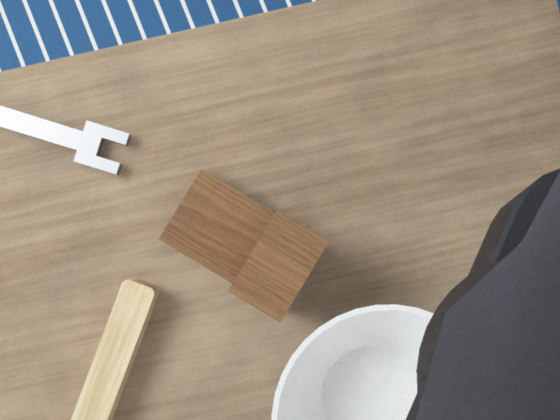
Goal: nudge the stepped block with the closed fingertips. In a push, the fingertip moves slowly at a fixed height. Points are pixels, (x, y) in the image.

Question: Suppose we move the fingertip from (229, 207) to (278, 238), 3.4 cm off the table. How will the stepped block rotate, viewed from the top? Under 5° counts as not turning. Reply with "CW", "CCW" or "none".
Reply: CW
